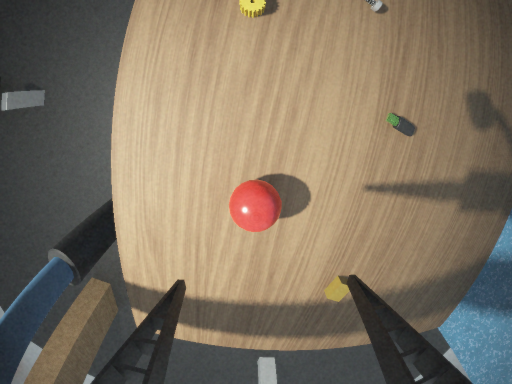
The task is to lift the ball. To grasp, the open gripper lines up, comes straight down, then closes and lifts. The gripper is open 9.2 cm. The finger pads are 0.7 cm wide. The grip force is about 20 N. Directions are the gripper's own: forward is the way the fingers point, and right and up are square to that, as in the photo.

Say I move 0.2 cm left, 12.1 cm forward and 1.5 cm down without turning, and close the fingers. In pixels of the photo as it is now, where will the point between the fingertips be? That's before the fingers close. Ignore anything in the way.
[257, 212]

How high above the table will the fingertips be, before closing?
4.8 cm

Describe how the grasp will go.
It slips out of the fingers as they lift.

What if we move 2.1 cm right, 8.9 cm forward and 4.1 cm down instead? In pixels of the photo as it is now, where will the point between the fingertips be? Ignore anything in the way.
[281, 250]

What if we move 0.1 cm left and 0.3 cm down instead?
[267, 289]

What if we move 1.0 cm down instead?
[268, 297]

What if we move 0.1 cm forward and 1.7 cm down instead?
[267, 304]
